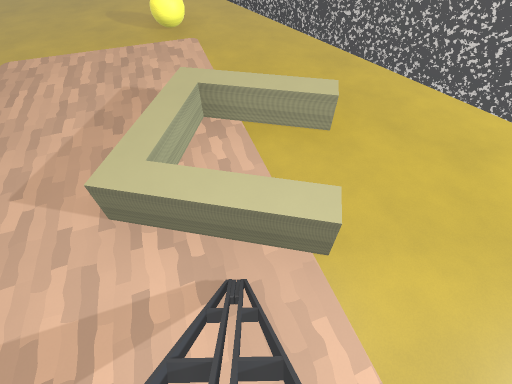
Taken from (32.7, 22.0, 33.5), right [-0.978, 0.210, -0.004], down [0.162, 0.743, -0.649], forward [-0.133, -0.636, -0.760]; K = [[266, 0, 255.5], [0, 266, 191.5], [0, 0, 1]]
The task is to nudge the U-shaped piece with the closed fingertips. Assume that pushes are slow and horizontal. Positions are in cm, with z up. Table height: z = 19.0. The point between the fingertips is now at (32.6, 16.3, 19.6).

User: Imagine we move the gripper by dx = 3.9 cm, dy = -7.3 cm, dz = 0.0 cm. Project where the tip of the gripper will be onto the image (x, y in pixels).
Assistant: (163, 192)

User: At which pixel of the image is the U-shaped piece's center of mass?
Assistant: (219, 138)

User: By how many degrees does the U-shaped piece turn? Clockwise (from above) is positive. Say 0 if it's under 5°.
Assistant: 14

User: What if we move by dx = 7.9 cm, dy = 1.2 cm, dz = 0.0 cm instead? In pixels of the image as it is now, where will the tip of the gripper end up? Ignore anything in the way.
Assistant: (73, 343)

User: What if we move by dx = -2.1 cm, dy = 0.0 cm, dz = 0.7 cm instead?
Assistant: (274, 269)

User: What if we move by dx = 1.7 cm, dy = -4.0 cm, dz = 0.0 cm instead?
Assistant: (198, 226)

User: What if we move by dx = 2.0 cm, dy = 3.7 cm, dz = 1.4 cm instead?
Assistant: (200, 368)
